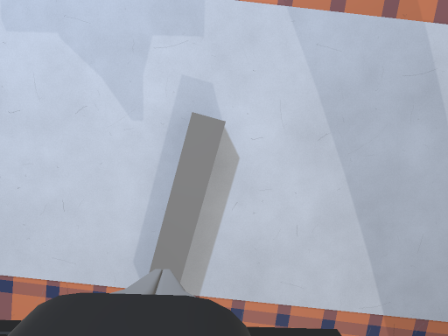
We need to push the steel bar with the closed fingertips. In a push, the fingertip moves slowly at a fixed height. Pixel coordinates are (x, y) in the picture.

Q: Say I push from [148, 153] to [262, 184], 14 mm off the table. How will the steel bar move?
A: It slides, and turns clockwise by about 45° (seen from above).

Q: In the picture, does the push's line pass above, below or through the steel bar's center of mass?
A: Above it

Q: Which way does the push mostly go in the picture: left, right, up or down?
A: right
